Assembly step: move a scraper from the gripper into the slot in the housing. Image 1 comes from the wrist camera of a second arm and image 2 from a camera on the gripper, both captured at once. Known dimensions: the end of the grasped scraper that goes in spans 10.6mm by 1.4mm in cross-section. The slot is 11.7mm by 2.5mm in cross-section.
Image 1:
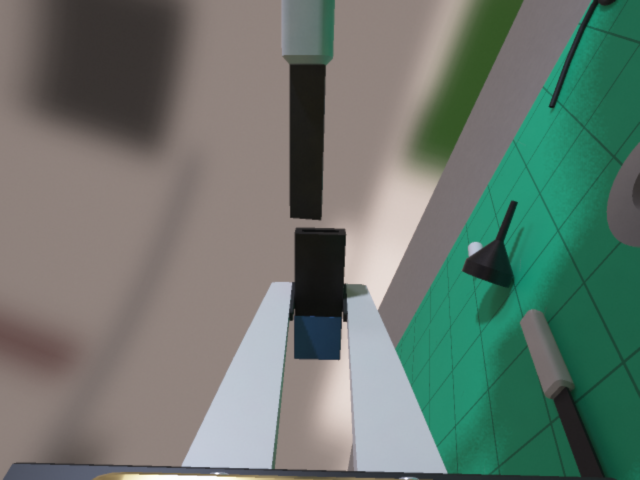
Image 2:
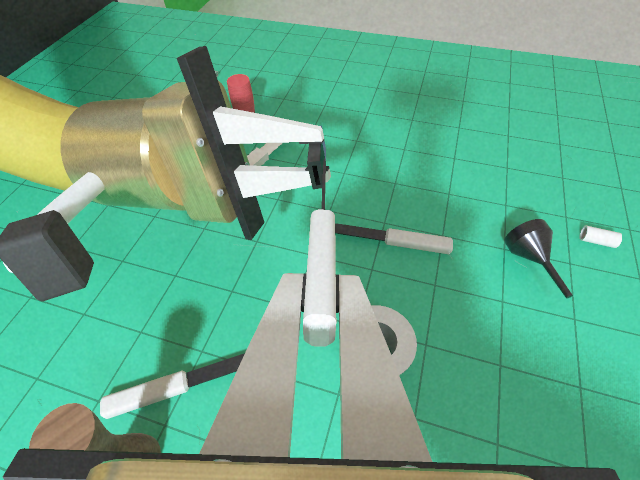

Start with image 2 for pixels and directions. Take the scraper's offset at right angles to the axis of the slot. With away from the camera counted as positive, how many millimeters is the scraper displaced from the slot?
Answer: -6 mm
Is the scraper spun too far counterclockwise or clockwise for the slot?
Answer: Clockwise
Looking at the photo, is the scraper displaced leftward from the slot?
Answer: No
